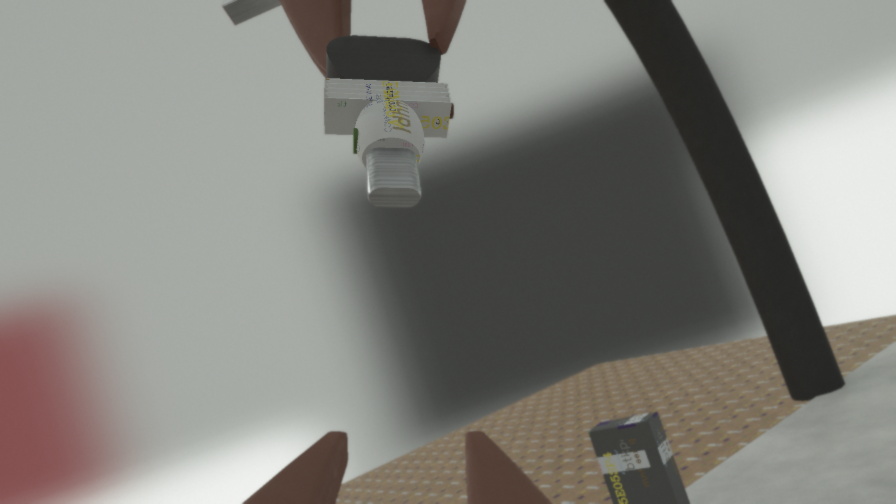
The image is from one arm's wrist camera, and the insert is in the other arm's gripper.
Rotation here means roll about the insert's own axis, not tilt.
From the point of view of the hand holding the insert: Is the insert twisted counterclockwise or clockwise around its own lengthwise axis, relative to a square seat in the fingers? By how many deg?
28 degrees counterclockwise
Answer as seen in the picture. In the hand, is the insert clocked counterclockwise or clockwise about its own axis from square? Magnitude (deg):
28 degrees clockwise
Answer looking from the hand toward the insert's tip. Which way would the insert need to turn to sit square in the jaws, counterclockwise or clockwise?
clockwise
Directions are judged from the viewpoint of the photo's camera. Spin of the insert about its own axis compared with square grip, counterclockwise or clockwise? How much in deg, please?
28 degrees clockwise
